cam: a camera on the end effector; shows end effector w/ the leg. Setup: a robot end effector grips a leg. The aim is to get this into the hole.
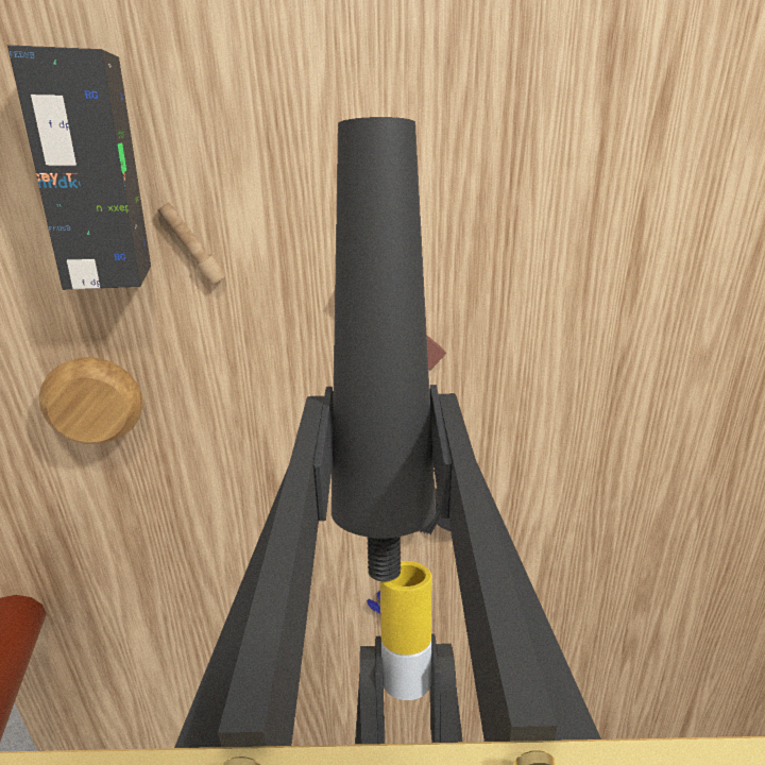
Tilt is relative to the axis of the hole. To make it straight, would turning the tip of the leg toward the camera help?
Yes
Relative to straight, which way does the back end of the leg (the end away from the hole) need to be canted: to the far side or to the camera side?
Far side
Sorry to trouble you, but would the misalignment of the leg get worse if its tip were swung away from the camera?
Yes
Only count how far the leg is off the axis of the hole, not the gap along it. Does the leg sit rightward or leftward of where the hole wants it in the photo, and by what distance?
Leftward, 6 mm
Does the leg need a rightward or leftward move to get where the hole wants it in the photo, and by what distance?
Rightward, 6 mm
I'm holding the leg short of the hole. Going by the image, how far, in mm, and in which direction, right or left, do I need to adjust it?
6 mm, right
